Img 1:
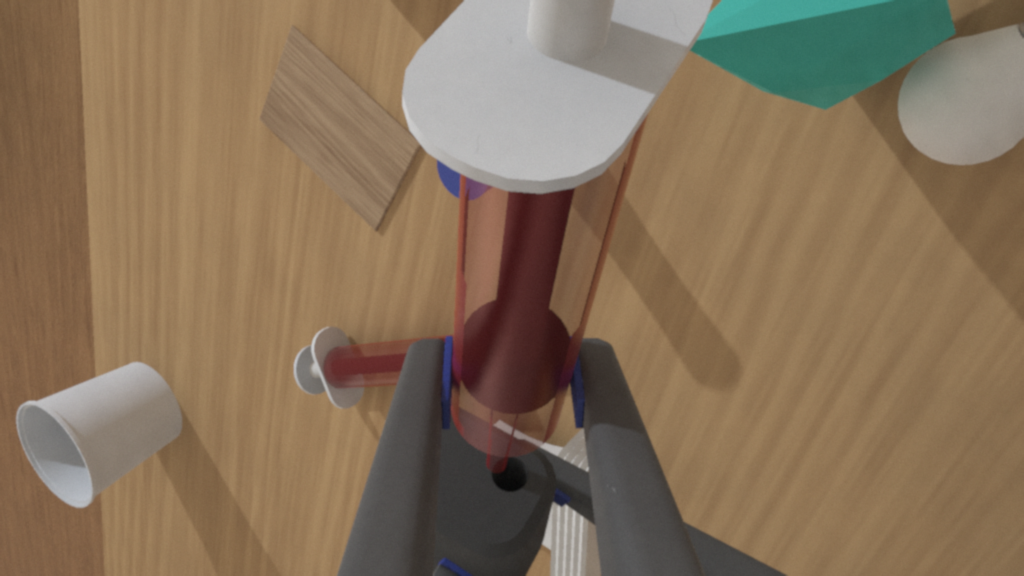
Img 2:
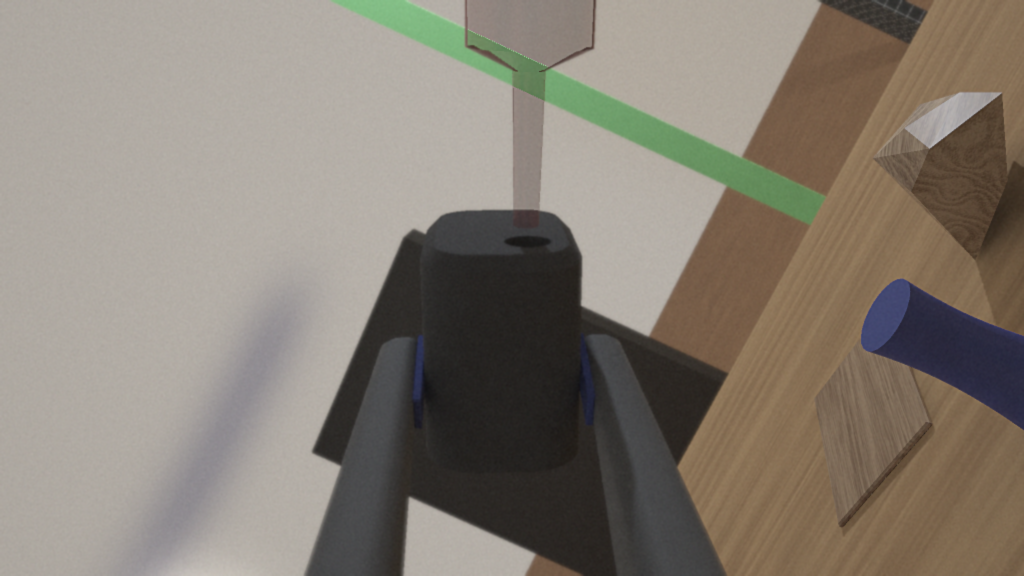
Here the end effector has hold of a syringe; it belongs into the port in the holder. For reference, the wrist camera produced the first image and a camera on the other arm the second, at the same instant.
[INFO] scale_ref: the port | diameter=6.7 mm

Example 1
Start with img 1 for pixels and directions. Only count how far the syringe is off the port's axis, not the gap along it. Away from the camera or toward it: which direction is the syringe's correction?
Toward the camera.

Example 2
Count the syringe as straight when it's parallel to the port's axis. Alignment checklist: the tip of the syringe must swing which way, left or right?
right

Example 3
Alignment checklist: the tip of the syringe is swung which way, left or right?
left
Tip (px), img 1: [496, 463]
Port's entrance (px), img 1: [510, 474]
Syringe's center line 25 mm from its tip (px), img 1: [506, 403]
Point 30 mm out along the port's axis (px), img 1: [518, 401]
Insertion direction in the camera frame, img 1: [-0.04, 0.55, 0.84]
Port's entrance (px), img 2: [527, 241]
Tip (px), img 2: [526, 225]
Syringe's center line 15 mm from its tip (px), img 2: [528, 118]
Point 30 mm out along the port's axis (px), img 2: [528, 16]
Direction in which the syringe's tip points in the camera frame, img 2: [-0.01, 0.95, 0.32]
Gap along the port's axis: 1.6 mm
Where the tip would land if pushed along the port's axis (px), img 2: [526, 236]
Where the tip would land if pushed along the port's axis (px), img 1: [496, 466]

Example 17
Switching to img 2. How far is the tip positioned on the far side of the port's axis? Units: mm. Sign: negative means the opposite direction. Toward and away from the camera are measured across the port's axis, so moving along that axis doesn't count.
2.9

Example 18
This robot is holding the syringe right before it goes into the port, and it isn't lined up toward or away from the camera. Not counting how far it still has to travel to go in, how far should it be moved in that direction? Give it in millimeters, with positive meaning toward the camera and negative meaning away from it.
+2.9 mm
